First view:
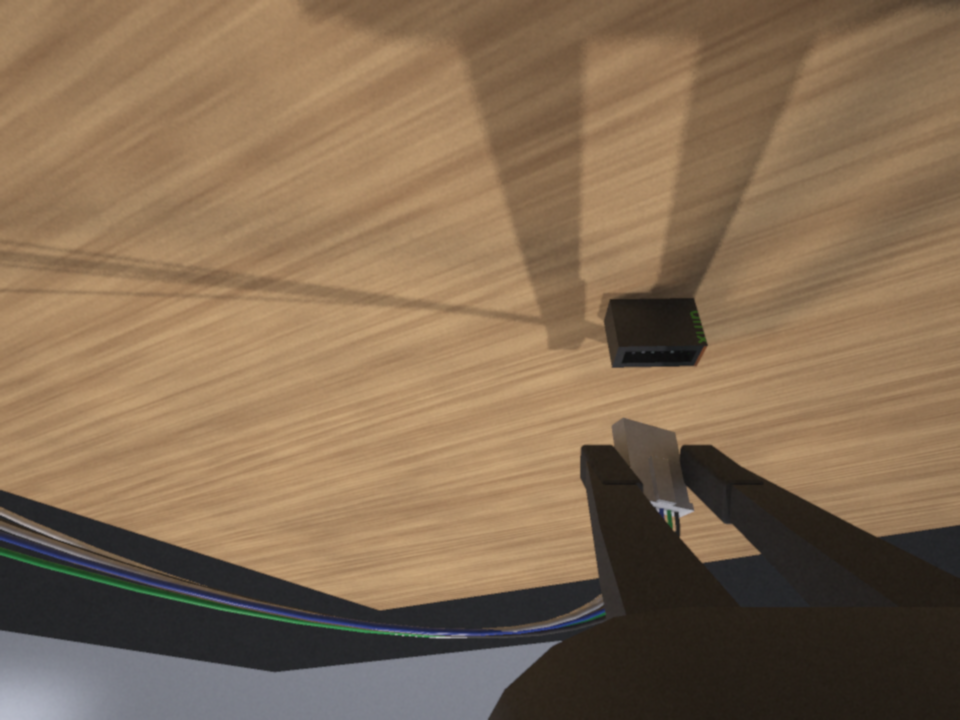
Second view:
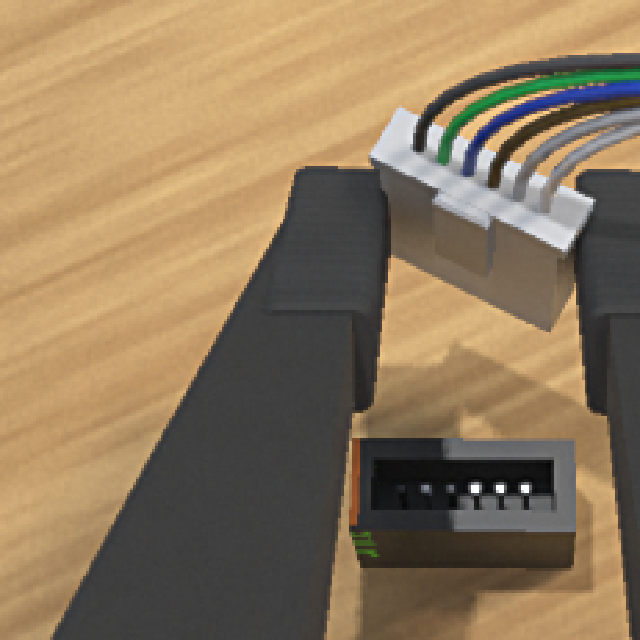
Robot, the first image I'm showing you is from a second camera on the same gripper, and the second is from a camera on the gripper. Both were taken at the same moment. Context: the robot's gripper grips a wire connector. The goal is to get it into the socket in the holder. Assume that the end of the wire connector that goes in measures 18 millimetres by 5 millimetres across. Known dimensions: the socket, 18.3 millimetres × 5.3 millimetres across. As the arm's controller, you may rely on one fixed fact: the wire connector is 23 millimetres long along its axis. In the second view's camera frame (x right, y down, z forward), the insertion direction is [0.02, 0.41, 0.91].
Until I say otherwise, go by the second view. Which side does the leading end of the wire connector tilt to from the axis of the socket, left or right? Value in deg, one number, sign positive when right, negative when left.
-1
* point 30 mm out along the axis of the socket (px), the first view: [683, 464]
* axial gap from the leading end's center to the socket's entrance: 11 mm
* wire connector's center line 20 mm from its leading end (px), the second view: [480, 189]

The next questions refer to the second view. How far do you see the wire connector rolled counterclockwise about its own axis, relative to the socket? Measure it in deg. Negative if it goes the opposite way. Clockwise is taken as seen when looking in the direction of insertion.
-27

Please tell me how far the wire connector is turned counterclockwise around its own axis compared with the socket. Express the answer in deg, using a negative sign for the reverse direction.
-27
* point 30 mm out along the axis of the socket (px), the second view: [453, 387]
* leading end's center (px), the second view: [480, 273]
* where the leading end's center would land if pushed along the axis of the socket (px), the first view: [636, 393]

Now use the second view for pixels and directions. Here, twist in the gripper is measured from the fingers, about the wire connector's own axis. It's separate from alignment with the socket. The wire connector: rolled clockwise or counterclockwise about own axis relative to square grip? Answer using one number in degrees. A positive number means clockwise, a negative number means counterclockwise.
27
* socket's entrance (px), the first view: [658, 356]
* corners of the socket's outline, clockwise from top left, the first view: [625, 351], [697, 350], [691, 362], [621, 363]

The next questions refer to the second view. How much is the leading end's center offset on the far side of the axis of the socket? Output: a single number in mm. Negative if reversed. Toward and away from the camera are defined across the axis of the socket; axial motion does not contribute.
18
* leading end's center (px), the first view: [643, 428]
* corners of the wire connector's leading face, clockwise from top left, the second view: [412, 214], [572, 292], [549, 335], [388, 254]
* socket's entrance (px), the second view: [463, 484]
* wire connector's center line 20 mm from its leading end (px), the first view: [655, 498]
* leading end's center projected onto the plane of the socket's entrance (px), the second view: [482, 313]
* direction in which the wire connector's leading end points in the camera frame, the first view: [0.00, -0.82, 0.57]

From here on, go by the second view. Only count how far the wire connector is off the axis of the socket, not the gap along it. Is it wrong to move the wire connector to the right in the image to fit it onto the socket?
Yes
